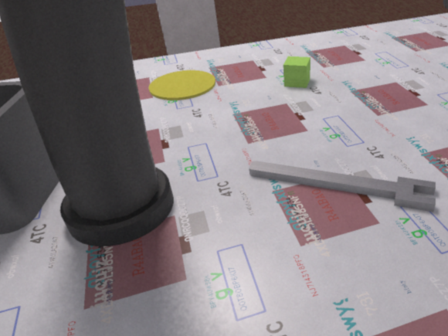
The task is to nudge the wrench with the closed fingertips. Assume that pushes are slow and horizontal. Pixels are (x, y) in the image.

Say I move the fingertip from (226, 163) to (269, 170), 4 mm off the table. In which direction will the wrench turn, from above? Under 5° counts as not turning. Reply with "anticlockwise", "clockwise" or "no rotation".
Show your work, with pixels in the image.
In the image, it goes mostly right.
The center of mass is at (345, 182).
The push's line passes through the center of mass.
Pushing right, through the center of mass, slides it with almost no turn.
Answer: no rotation
